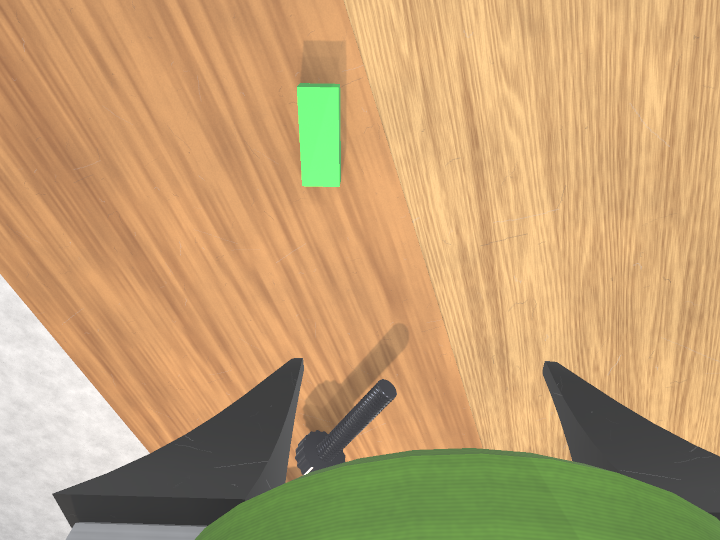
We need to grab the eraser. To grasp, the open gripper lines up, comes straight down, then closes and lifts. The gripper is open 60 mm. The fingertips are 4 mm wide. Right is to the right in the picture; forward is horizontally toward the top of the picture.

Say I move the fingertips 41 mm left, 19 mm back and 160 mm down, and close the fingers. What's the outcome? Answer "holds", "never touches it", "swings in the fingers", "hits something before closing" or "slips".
never touches it

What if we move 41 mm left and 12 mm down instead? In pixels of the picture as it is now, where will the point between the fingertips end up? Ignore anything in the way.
[268, 331]
